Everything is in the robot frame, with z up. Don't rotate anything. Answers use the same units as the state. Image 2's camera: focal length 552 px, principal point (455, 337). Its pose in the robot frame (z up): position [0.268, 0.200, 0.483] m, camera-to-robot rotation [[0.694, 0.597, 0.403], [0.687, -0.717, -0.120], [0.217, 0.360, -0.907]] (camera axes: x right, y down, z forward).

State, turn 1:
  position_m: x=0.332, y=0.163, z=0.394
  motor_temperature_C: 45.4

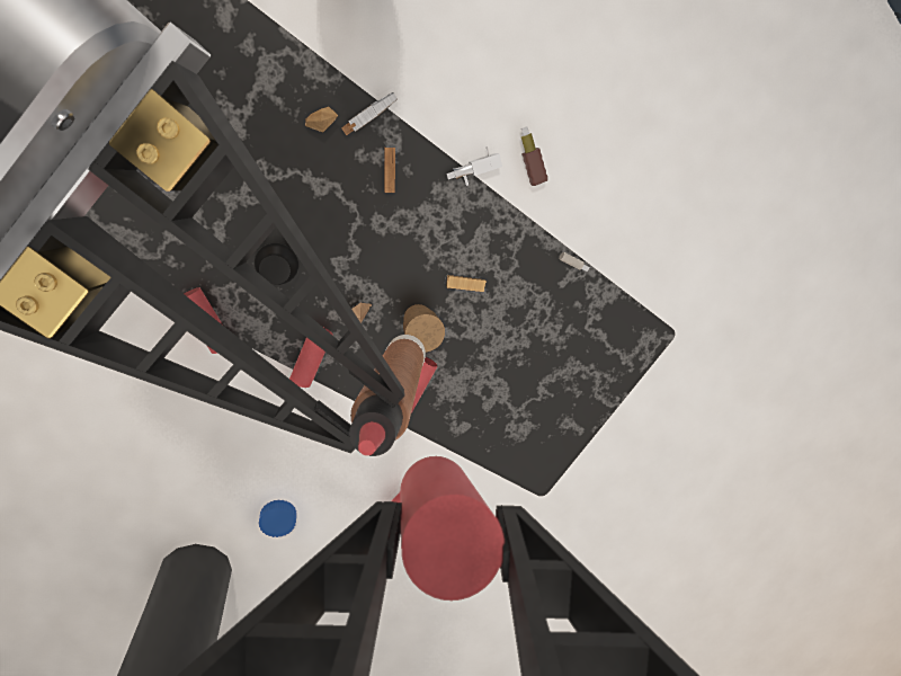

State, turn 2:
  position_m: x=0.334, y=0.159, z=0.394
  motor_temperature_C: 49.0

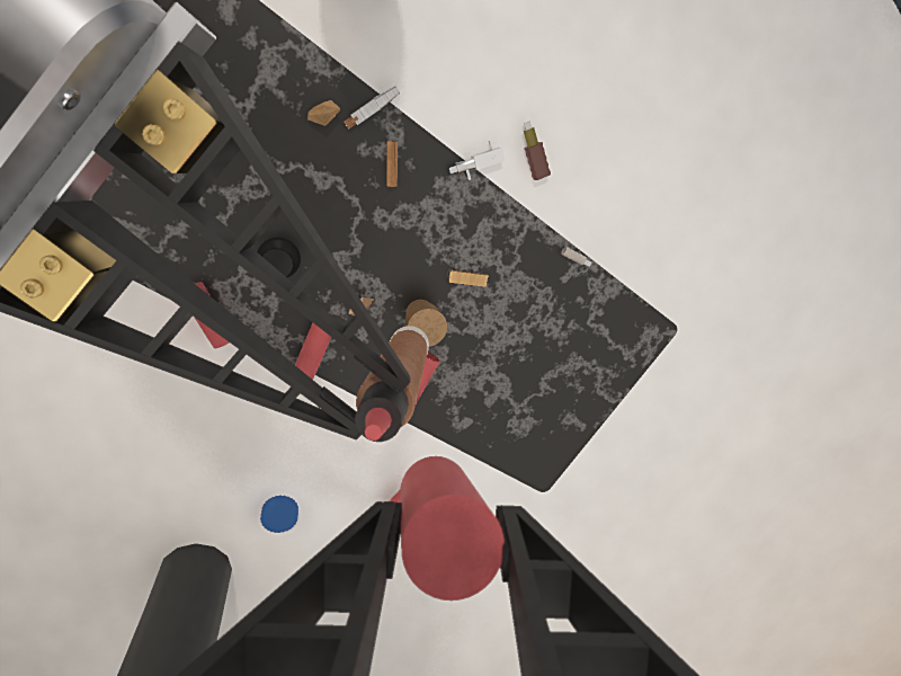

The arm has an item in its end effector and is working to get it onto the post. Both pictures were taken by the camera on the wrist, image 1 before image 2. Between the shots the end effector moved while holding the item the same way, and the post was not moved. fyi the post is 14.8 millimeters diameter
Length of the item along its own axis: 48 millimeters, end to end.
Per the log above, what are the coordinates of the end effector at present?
x=0.334, y=0.159, z=0.394
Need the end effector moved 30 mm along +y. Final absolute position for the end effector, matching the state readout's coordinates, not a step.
x=0.334, y=0.189, z=0.394
